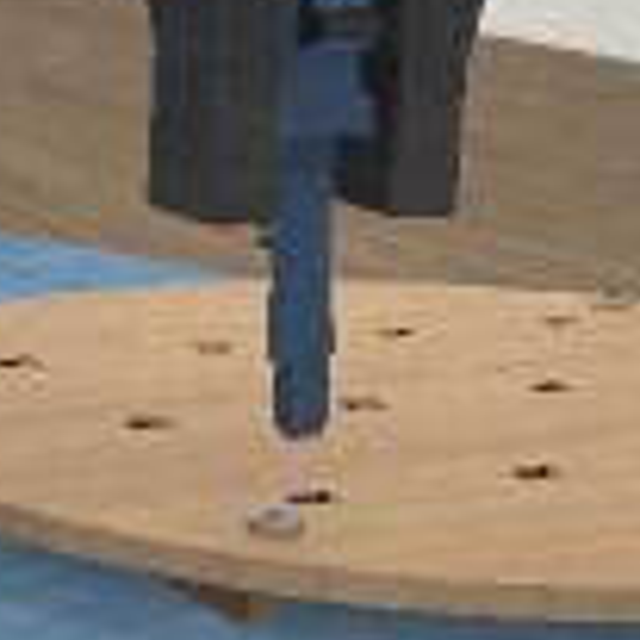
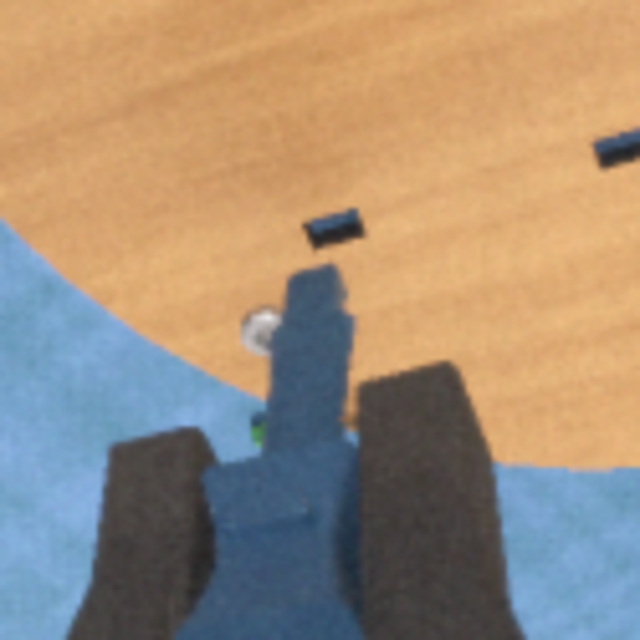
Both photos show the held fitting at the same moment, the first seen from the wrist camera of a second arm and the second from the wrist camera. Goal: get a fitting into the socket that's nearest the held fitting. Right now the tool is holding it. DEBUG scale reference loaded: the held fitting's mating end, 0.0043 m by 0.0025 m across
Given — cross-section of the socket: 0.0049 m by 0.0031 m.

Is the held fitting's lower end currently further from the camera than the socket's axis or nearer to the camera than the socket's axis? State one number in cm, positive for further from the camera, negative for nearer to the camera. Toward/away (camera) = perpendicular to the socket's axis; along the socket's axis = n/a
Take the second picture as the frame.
0.05
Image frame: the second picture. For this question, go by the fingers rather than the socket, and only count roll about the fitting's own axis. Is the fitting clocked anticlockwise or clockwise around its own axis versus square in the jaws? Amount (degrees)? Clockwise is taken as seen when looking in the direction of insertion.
Hard to tell from this view: somewhere between 11 deg clockwise and 19 deg anticlockwise. A closer look or another angle would help.
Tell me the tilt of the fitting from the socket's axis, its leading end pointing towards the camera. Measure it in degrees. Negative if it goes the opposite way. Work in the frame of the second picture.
-2
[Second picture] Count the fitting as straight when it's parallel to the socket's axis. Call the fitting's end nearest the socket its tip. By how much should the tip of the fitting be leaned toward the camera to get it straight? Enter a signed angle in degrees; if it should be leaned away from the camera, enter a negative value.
2°
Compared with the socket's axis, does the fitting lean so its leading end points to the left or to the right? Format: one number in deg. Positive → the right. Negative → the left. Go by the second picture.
3
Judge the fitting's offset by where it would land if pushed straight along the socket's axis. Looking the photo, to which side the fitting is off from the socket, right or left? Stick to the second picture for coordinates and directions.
Left
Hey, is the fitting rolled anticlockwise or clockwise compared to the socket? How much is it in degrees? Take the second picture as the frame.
Can't tell exactly from this view: somewhere between 15 deg clockwise and 14 deg anticlockwise. A closer look or another angle would help.
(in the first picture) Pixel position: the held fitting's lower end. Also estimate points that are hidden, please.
(300, 437)
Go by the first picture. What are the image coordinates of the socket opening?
(311, 498)
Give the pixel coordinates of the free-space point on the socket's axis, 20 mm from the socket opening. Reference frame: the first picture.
(322, 276)
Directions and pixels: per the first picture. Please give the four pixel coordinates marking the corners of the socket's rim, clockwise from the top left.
(278, 496), (324, 491), (343, 500), (296, 505)
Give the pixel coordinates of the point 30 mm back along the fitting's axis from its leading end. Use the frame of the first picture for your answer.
(300, 96)
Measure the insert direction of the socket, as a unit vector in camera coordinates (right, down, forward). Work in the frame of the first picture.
[-0.05, 0.99, 0.14]
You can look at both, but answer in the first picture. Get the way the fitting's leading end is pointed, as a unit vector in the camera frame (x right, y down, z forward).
[0.00, 0.99, 0.13]
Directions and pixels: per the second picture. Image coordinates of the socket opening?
(334, 229)
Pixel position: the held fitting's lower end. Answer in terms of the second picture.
(318, 274)
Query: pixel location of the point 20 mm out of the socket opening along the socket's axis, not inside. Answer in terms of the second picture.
(335, 384)
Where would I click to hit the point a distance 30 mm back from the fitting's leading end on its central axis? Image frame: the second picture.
(294, 533)
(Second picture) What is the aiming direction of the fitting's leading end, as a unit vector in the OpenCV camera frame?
[0.03, -0.50, 0.86]
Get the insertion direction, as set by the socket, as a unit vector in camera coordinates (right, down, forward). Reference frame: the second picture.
[-0.02, -0.52, 0.85]
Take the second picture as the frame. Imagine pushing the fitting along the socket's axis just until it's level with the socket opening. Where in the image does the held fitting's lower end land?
(318, 234)
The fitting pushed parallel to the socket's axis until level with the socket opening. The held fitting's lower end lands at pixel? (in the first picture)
(297, 500)
